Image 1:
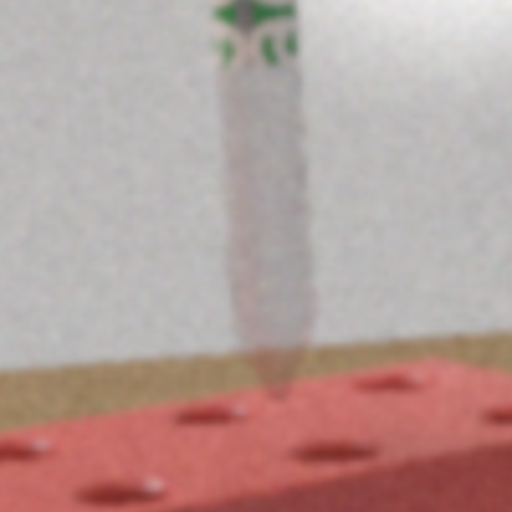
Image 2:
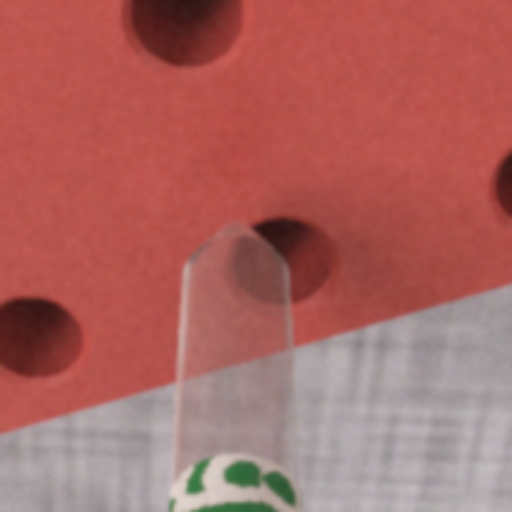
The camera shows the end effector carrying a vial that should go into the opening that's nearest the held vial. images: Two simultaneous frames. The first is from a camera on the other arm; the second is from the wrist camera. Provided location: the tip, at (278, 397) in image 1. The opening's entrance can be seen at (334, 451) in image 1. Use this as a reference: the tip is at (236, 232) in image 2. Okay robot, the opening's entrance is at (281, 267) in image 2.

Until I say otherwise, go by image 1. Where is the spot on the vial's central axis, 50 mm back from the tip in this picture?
(258, 74)

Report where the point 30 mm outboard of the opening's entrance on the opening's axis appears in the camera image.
(325, 256)

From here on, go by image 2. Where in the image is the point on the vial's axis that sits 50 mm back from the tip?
(235, 494)

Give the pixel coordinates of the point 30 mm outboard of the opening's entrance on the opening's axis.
(291, 400)

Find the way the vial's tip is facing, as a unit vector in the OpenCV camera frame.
[0.00, -0.63, 0.77]

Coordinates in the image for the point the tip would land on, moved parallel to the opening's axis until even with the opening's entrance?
(235, 204)

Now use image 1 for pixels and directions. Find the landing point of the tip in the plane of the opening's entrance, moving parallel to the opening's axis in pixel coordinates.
(280, 442)

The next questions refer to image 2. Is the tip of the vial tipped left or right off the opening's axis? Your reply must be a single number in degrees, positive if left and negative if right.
-1

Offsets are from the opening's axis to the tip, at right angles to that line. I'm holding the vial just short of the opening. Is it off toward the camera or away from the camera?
It's off toward the camera.
